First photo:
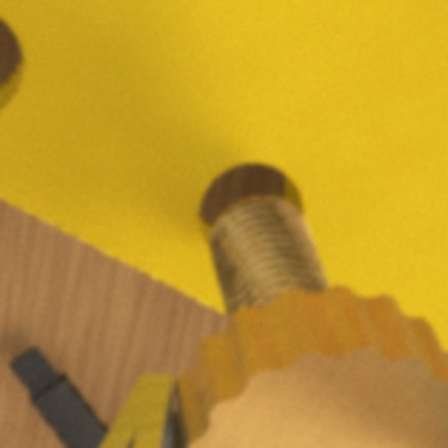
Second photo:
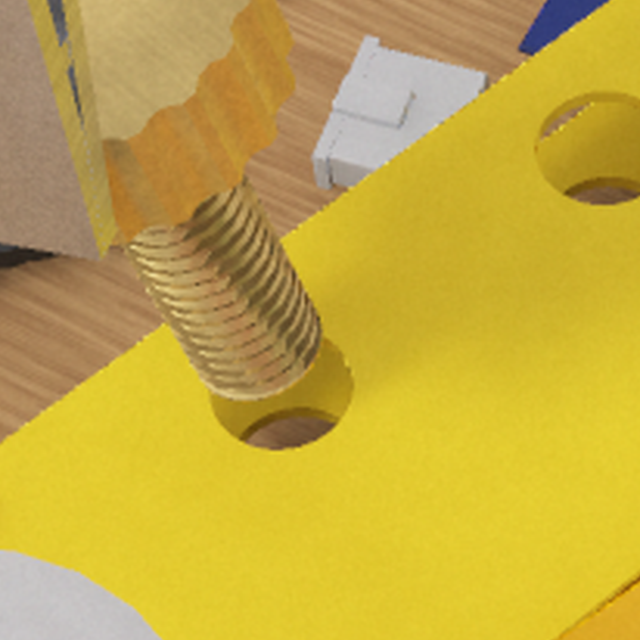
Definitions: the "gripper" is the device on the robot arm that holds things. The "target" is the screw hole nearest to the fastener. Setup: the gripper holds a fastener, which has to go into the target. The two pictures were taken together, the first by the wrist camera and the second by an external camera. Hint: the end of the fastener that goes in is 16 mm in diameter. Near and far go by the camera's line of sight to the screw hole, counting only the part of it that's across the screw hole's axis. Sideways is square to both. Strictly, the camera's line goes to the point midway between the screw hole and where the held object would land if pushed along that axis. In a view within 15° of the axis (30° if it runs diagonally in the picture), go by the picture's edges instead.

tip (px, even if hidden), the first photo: [258, 239]
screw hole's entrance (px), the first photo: [251, 214]
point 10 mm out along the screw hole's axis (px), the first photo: [258, 232]
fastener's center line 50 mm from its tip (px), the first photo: [314, 419]
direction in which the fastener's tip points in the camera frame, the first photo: [-0.06, -0.61, 0.79]
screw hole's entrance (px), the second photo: [281, 387]
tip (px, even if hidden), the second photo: [259, 347]
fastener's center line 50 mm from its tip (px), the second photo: [114, 85]
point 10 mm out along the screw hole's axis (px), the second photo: [272, 342]
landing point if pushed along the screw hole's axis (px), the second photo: [267, 385]
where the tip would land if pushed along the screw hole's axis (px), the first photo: [252, 224]

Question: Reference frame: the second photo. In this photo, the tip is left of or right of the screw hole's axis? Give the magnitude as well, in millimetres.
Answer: left, 2 mm

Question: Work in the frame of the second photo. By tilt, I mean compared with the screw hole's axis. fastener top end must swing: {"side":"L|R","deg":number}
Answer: {"side":"R","deg":11}

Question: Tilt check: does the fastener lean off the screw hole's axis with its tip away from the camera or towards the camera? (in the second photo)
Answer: towards

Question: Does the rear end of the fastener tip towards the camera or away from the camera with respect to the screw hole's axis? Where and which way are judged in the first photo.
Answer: away

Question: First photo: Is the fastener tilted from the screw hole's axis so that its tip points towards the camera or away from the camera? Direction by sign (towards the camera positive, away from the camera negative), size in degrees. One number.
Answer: 11
